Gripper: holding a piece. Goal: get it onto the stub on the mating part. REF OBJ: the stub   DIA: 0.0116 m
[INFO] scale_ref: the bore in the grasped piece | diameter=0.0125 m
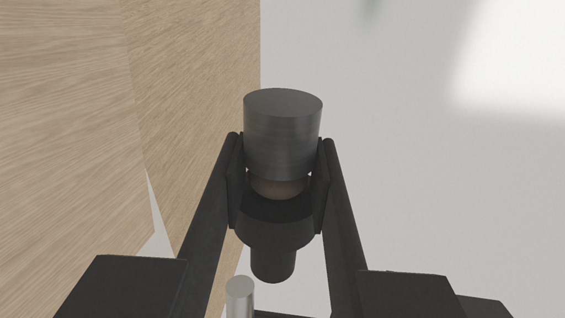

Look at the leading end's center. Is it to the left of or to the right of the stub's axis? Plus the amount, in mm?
Right, 12 mm
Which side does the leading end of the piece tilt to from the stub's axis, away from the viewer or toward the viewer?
Away
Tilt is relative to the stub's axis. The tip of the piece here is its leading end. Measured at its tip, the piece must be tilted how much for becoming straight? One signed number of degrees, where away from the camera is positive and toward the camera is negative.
-9°
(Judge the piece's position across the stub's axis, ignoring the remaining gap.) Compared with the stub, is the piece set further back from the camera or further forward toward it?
Further forward
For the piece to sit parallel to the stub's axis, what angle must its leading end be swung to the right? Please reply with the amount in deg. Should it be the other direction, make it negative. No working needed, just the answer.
0
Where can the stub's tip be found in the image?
(240, 285)
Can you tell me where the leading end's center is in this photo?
(272, 264)
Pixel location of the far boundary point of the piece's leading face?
(271, 246)
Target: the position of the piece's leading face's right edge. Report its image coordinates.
(294, 263)
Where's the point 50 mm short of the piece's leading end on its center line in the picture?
(279, 149)
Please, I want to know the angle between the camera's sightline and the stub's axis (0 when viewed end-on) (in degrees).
43°
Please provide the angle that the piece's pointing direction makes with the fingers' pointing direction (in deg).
90°
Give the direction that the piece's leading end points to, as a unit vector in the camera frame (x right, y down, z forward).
[-0.06, 0.85, 0.53]
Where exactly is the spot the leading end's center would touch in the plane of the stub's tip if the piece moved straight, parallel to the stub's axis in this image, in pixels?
(271, 289)
